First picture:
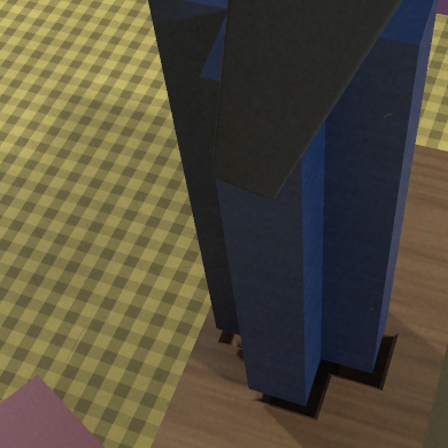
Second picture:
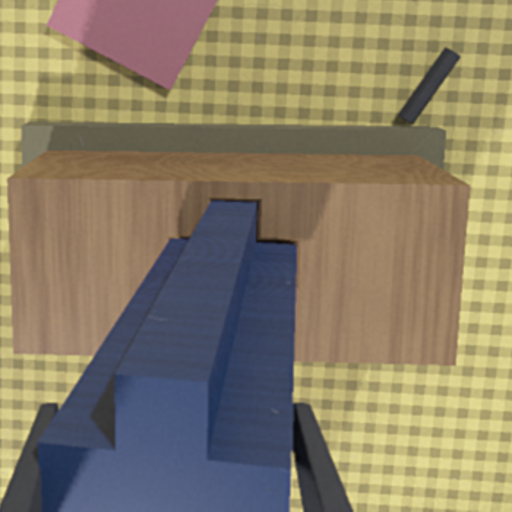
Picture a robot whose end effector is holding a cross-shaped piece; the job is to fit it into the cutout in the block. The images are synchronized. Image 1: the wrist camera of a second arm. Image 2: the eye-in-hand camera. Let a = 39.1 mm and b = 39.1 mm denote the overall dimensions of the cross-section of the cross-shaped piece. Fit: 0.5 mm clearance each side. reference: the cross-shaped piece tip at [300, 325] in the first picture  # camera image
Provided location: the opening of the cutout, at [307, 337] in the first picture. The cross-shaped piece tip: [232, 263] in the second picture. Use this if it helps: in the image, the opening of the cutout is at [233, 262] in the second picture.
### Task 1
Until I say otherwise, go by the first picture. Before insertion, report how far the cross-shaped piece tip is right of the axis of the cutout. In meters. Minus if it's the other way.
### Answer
-0.0019
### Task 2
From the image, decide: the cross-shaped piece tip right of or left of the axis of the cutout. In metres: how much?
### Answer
0.0019 m left
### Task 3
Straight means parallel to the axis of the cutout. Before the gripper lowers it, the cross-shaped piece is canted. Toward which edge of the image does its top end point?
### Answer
Left
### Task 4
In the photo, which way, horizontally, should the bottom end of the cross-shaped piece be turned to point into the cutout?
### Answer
Left
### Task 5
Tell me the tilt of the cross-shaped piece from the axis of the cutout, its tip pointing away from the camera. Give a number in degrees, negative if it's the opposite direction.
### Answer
+7
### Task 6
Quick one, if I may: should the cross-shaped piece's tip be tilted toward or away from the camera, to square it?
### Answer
Toward
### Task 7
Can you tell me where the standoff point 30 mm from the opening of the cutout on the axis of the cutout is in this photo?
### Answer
[311, 269]
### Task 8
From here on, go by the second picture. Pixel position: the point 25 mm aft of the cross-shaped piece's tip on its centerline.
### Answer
[223, 291]
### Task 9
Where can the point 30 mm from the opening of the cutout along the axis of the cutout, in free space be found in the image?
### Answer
[237, 296]
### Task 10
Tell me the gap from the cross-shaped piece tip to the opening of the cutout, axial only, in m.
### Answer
0.0061
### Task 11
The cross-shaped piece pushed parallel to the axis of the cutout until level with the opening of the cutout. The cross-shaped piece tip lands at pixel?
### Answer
[231, 257]
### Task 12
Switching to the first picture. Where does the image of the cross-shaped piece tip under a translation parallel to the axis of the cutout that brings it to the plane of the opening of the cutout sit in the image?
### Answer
[300, 337]
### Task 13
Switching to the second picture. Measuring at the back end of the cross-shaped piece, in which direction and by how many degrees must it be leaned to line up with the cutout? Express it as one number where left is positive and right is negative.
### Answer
-7°
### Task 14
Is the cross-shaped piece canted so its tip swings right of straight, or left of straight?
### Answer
Right
